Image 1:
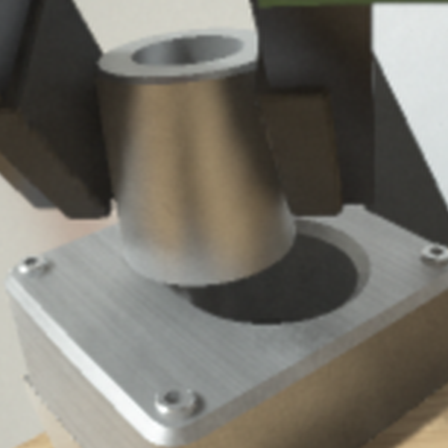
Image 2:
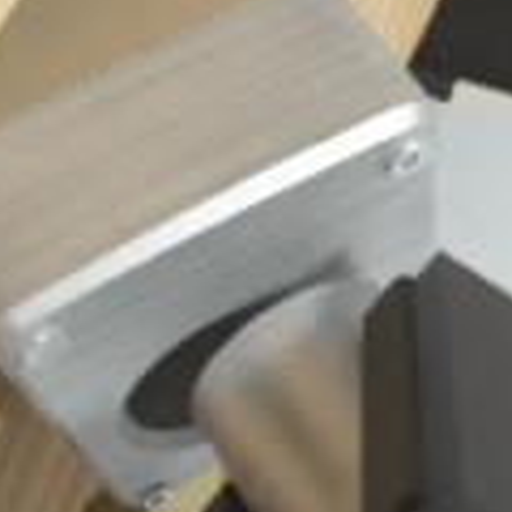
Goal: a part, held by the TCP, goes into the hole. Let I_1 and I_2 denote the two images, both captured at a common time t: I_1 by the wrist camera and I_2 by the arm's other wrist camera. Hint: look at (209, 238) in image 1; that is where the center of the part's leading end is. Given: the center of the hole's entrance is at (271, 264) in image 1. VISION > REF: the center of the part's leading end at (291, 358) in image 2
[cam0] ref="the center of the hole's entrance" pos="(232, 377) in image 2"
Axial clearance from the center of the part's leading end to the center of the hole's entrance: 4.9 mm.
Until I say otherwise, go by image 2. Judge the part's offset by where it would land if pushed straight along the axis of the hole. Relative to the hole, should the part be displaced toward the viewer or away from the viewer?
Away from the viewer
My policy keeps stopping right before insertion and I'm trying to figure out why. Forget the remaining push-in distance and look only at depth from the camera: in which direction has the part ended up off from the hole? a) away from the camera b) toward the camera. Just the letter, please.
b
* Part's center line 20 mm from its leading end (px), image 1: (195, 123)
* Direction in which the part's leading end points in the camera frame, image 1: [0.01, 0.87, 0.49]
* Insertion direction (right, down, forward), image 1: [-0.04, 0.86, 0.51]
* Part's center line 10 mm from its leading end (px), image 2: (334, 420)
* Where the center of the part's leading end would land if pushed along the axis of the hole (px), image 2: (272, 328)
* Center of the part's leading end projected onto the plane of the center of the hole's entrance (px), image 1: (211, 263)
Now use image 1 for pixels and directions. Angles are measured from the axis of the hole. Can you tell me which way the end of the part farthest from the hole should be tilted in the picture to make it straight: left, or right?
Right
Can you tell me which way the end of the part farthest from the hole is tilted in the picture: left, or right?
Left
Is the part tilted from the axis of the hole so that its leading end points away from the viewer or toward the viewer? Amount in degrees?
Toward, 1.6°
